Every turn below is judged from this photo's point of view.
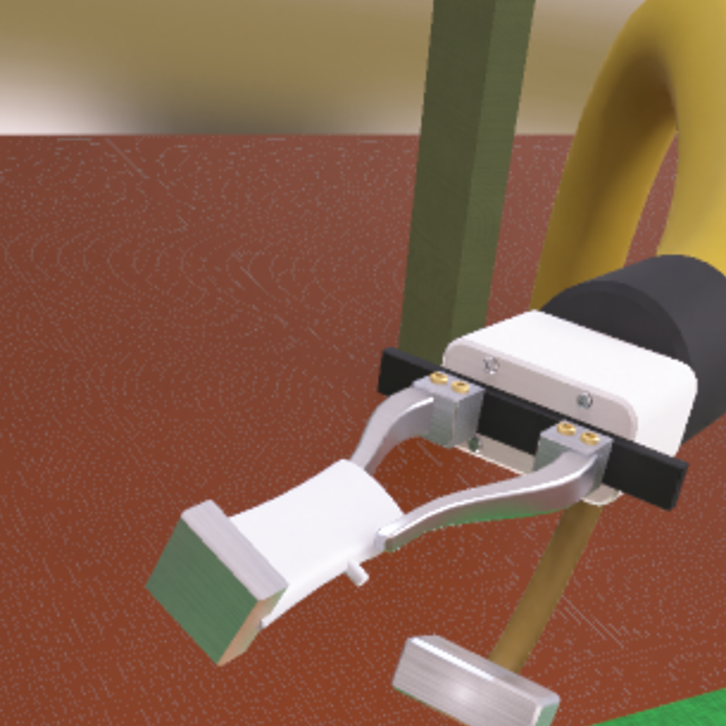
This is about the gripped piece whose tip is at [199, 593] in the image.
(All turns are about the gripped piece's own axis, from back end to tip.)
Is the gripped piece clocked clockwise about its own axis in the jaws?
Yes
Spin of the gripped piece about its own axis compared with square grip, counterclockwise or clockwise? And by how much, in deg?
Clockwise, 26 degrees
